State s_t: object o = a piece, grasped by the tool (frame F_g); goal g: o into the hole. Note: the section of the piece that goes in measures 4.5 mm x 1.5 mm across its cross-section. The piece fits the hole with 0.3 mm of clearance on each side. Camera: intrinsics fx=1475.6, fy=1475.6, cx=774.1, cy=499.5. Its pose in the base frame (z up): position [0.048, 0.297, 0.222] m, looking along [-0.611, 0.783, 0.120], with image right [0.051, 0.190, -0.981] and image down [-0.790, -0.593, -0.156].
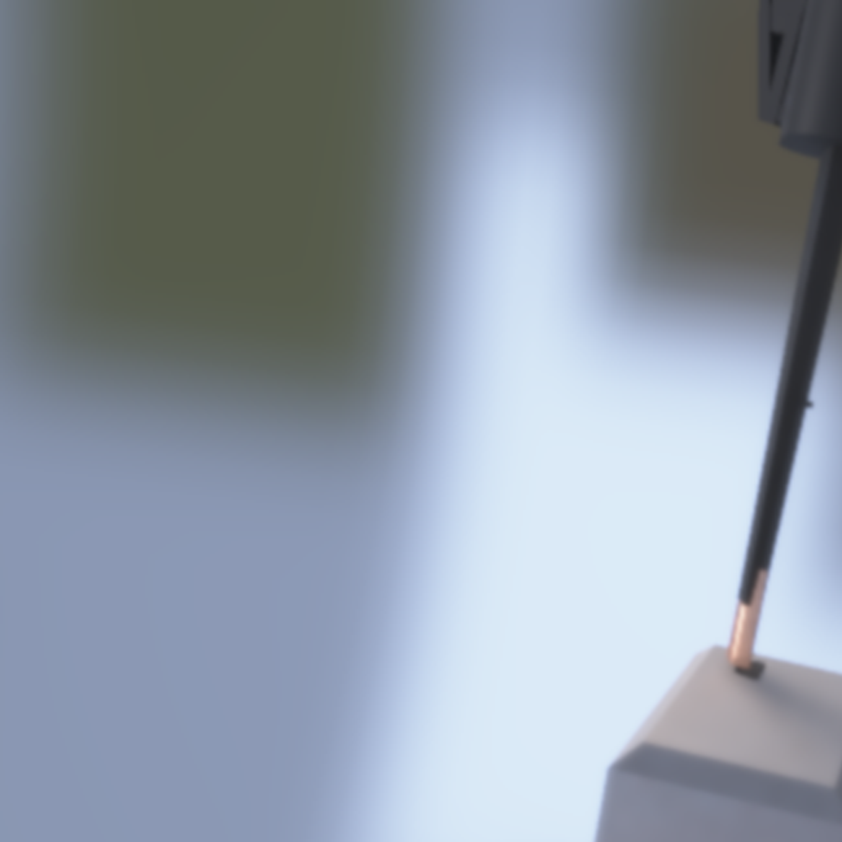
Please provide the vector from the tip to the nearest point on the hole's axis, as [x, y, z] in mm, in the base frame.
[-0.2, 0.2, -1.1]
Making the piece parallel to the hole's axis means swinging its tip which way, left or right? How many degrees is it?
right, 1 deg
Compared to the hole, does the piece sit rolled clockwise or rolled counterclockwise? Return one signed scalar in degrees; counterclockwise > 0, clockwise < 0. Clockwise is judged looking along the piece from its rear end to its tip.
15
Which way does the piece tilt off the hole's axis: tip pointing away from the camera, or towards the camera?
towards
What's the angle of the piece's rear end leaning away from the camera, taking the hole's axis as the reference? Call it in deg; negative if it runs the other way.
7
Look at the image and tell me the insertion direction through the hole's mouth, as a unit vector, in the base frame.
[-0.89, -0.46, 0.06]
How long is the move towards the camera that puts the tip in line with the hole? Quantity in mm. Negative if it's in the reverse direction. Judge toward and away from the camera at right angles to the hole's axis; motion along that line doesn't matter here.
-0.1
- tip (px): [737, 661]
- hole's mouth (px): [750, 668]
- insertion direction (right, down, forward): [-0.19, 0.96, 0.19]
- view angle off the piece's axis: 80 deg
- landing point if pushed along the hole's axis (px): [736, 666]
